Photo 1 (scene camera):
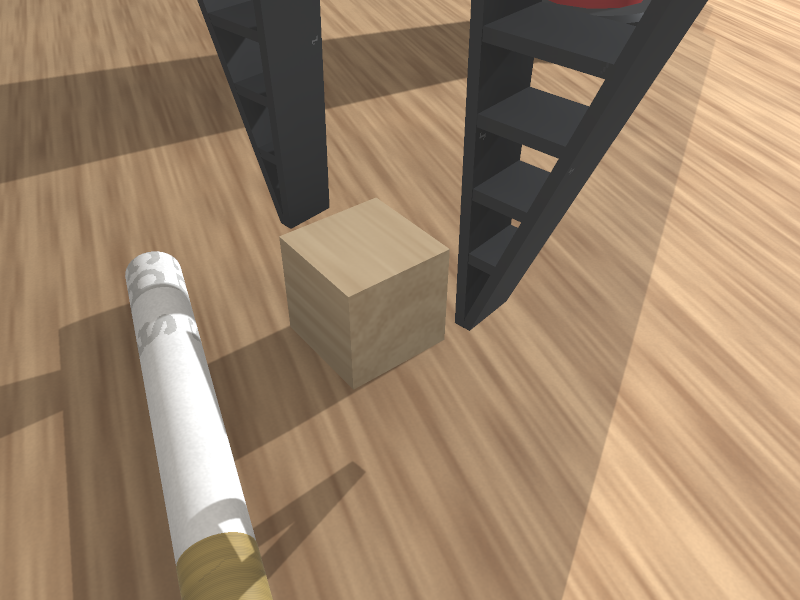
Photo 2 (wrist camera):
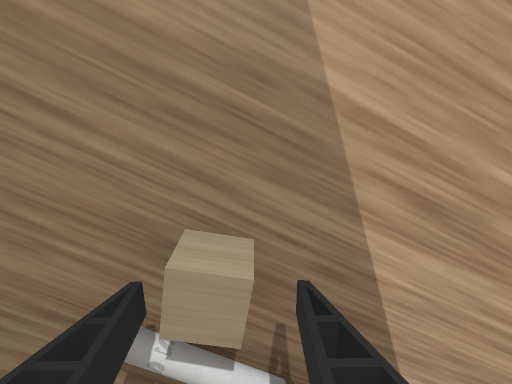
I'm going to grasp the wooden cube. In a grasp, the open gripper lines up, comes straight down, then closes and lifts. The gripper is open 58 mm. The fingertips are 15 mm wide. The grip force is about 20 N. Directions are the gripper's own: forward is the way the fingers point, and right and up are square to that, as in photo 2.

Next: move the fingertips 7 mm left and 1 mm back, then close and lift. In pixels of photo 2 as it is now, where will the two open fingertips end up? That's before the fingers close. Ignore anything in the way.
(125, 299) and (278, 297)

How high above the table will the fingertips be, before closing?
28 mm

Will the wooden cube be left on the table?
No
